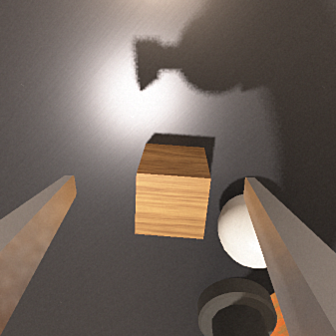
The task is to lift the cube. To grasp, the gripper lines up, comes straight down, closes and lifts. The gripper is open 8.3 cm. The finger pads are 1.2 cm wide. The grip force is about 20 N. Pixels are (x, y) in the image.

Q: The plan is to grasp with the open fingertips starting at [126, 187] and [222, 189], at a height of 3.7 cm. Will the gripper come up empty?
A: No.
